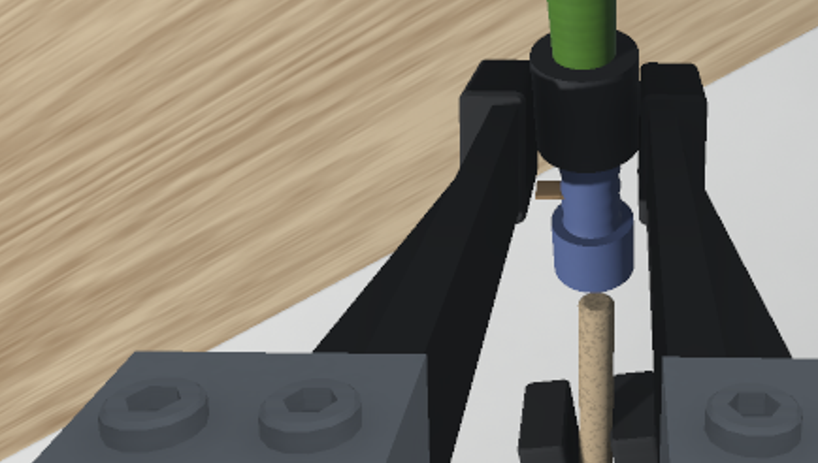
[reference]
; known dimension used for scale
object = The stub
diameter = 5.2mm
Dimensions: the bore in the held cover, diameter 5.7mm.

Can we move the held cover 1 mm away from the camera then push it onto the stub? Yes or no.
No. Swing the held cover's back end 2.1 degrees right, pivoting on its leading end. Then make that move, and guide it straight on.

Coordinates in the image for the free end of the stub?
(596, 301)

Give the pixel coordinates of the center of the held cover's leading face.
(594, 266)

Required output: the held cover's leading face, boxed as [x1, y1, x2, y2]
[554, 239, 634, 294]

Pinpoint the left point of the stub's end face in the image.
(583, 301)

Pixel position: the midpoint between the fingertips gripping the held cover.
(588, 120)

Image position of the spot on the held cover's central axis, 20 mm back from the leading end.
(589, 150)

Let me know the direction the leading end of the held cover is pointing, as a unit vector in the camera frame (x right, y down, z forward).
[0.00, 0.83, 0.56]

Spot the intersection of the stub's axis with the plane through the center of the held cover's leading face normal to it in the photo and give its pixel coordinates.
(596, 260)

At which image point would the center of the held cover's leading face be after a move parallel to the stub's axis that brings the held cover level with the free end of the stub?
(594, 307)
